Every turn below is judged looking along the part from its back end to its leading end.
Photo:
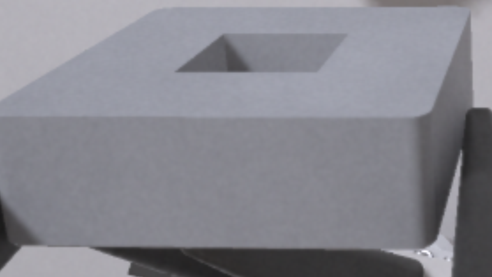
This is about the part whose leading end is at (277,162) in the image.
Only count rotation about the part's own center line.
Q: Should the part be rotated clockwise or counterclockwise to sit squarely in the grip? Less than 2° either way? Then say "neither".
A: Counterclockwise
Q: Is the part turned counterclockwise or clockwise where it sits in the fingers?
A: Clockwise
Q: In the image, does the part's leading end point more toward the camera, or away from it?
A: Away
